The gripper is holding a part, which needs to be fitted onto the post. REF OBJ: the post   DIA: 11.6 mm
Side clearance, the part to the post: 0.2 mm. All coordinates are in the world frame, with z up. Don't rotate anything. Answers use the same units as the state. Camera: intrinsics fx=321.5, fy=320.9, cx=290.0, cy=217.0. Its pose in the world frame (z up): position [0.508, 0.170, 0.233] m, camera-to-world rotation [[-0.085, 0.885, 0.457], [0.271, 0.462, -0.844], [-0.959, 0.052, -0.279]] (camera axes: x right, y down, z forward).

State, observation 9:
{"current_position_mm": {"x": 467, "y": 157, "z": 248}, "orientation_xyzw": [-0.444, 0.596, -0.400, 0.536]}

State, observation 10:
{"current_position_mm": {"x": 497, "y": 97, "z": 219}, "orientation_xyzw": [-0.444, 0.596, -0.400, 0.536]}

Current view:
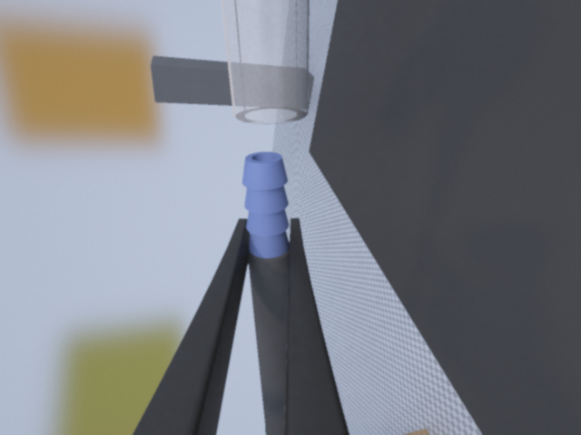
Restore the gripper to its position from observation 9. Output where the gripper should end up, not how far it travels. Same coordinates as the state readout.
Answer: {"x": 467, "y": 157, "z": 248}

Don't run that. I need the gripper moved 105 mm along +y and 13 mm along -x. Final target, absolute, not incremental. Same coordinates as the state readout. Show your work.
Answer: Now at {"x": 497, "y": 97, "z": 219}
Move by {"x": -13, "y": 105, "z": 0}
x: 497 - 13 = 484
y: 97 + 105 = 202
z: 219 + 0 = 219
Answer: {"x": 484, "y": 202, "z": 219}
